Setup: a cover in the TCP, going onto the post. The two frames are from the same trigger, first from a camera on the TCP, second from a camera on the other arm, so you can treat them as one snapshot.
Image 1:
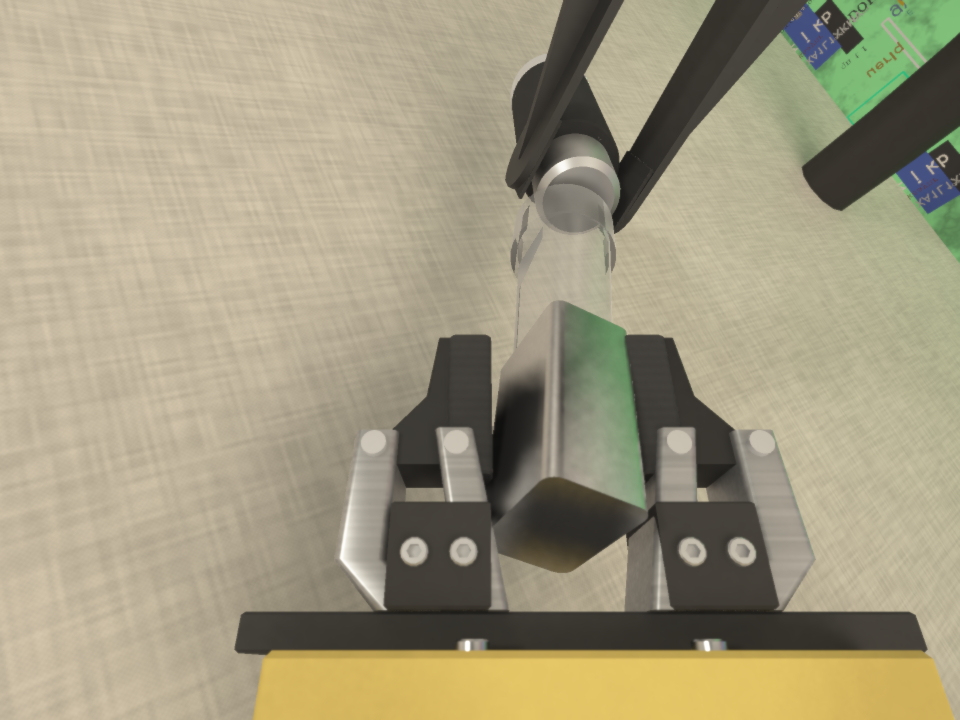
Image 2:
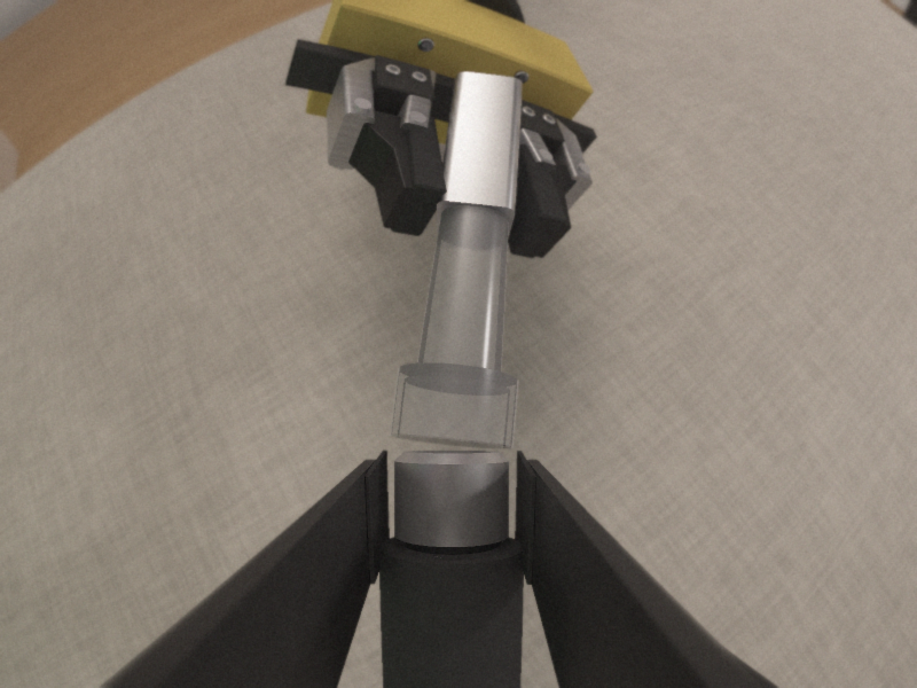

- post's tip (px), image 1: [578, 201]
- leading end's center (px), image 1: [562, 229]
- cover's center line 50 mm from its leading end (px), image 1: [561, 342]
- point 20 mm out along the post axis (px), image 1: [588, 237]
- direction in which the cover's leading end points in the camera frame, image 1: [0.12, -0.69, 0.72]
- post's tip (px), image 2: [451, 451]
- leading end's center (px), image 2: [451, 442]
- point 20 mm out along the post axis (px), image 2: [451, 359]
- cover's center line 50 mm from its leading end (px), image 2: [471, 244]
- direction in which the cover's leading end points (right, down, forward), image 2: [-0.10, 0.96, -0.24]
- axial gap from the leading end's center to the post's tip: 1.8 mm
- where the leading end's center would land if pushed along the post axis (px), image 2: [451, 450]
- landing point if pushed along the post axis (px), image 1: [562, 226]

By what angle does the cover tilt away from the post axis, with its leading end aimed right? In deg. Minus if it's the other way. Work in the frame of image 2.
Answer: -6

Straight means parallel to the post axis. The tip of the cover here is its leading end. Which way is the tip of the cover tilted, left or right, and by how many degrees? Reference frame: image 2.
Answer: Left, 6 degrees

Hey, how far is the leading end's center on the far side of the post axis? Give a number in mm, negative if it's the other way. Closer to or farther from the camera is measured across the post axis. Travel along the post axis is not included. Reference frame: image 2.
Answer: 8.9

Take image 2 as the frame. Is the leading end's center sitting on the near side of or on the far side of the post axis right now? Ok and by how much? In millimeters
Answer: far side, 8.9 mm

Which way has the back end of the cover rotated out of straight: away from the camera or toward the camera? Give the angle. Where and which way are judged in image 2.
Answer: Away from the camera, 3°

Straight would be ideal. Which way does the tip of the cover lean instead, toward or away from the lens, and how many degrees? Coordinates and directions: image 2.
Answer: Toward the lens, 3°
